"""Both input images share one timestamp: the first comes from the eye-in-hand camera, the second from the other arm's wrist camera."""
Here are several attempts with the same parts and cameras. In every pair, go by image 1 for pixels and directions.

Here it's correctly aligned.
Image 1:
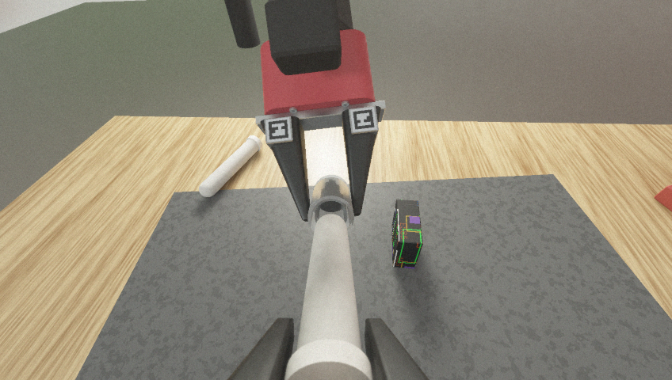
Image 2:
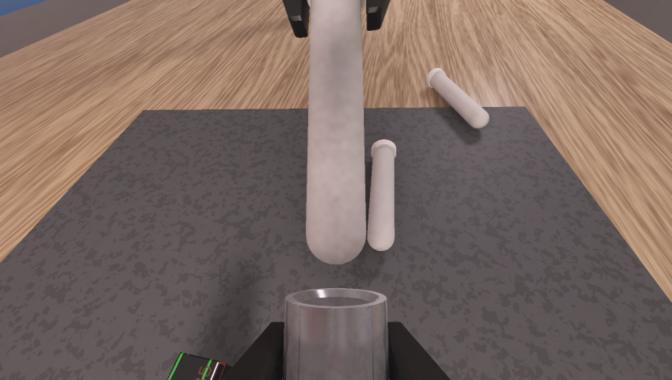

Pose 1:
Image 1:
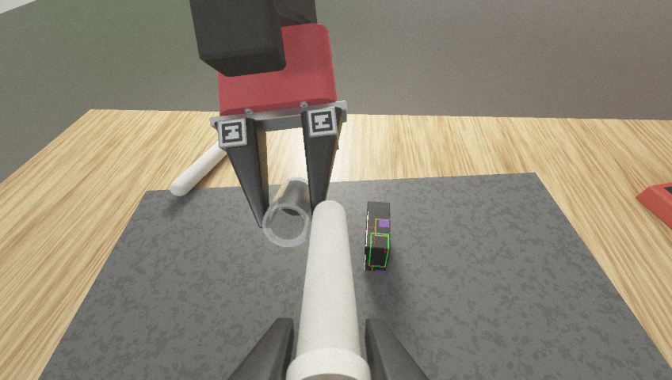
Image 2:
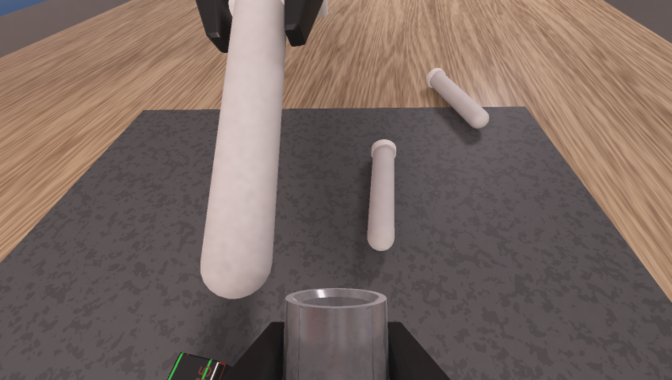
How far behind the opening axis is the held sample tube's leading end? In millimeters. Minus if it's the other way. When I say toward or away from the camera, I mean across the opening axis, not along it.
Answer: -15.7

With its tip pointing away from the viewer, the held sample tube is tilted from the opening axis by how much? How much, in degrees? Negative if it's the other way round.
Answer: -4

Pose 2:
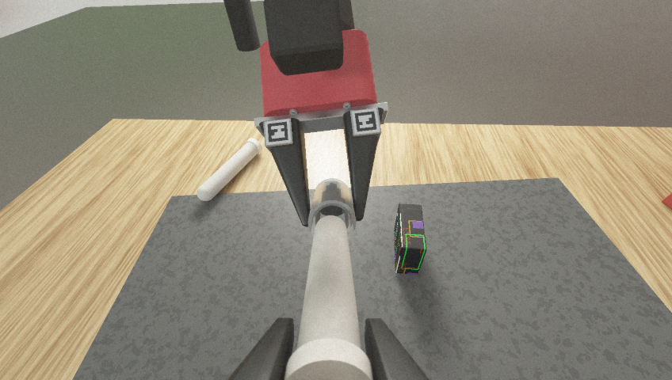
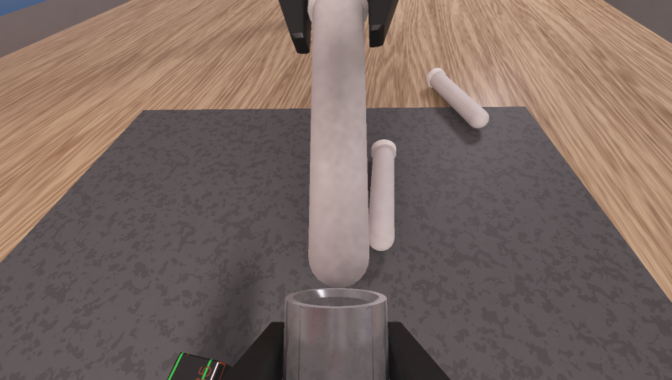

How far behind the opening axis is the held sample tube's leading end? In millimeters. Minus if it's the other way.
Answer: 0.3

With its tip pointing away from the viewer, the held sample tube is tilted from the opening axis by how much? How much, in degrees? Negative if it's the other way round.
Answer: 0
